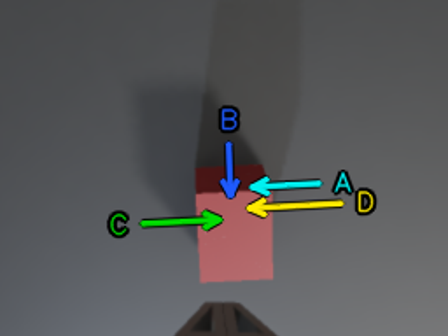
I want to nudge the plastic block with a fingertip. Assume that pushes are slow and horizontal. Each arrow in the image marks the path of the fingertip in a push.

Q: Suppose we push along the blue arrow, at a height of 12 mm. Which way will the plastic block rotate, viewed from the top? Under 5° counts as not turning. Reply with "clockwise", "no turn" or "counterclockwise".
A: no turn
